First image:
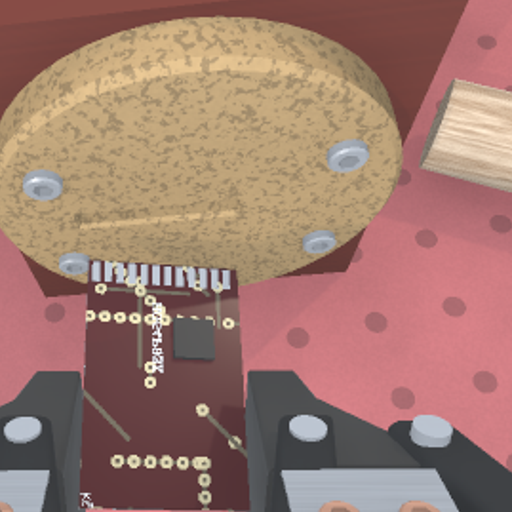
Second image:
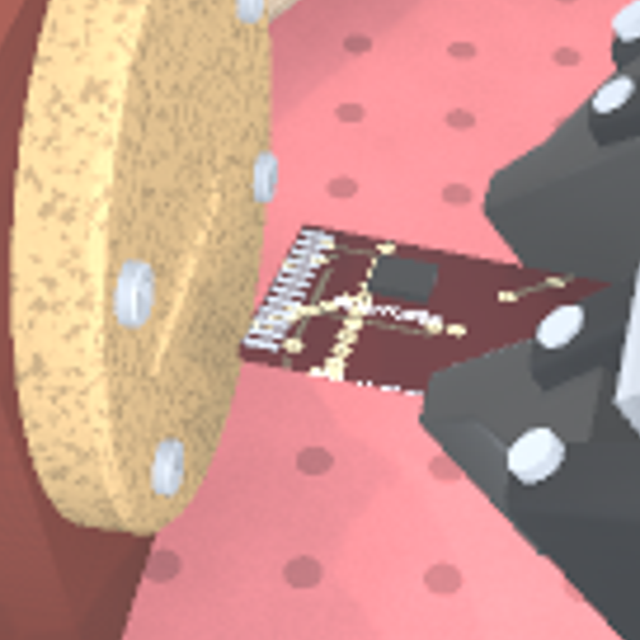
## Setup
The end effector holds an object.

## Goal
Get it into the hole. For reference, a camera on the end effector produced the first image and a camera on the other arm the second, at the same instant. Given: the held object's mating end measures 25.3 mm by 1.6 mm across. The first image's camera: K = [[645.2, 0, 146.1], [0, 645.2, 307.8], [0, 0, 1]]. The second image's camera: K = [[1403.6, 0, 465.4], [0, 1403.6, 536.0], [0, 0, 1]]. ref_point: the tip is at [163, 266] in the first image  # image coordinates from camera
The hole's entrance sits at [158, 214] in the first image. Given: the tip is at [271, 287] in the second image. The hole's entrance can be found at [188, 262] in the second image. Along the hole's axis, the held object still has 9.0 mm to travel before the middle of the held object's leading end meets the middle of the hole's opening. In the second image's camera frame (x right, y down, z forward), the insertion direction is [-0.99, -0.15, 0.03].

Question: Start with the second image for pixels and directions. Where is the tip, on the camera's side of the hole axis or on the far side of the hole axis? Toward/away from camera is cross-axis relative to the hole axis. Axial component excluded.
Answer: far side
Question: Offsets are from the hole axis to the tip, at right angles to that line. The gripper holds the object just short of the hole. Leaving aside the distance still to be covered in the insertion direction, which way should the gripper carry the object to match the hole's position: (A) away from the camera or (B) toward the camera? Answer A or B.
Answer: B
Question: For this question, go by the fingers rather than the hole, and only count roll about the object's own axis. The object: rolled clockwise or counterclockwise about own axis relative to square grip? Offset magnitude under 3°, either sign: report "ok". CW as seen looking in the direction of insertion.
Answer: clockwise
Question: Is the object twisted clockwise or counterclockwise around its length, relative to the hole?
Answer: clockwise
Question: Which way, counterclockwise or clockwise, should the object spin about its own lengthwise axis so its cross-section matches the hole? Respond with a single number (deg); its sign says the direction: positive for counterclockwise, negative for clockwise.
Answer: 13
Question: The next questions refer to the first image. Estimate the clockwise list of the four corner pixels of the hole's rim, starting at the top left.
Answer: [77, 216], [239, 201], [238, 213], [81, 227]
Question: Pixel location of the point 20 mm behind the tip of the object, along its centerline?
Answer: [164, 379]
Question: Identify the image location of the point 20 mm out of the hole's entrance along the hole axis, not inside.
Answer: [166, 321]
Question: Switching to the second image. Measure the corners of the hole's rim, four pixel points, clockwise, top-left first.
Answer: [217, 163], [220, 189], [155, 370], [151, 345]
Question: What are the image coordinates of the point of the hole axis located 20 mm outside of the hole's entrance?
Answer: [372, 289]
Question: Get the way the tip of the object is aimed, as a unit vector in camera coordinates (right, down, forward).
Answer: [-0.98, -0.20, 0.06]
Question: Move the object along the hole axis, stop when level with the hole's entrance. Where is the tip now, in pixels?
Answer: [190, 275]
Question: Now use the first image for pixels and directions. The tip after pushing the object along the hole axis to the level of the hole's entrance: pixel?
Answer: [159, 220]
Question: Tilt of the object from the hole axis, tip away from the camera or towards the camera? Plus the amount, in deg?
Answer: 0°
